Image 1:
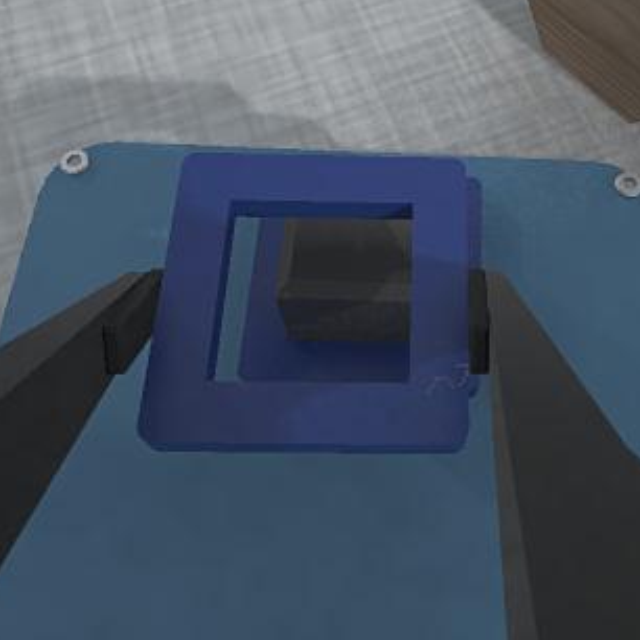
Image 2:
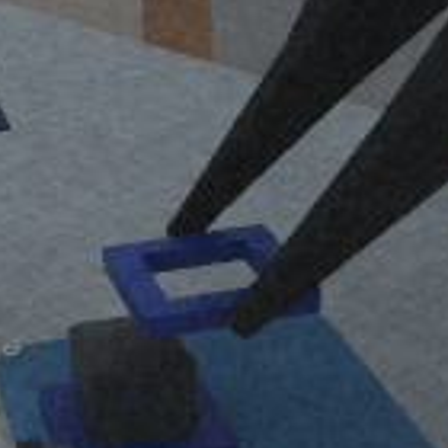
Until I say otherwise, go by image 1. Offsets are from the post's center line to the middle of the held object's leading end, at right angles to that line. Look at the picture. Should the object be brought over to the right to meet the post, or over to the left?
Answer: right

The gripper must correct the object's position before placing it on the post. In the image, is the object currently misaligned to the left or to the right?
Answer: To the left

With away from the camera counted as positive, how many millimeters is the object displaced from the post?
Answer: -16 mm

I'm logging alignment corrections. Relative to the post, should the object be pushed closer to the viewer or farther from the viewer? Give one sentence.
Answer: It should be pushed farther from the viewer.

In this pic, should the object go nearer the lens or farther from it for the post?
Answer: Farther
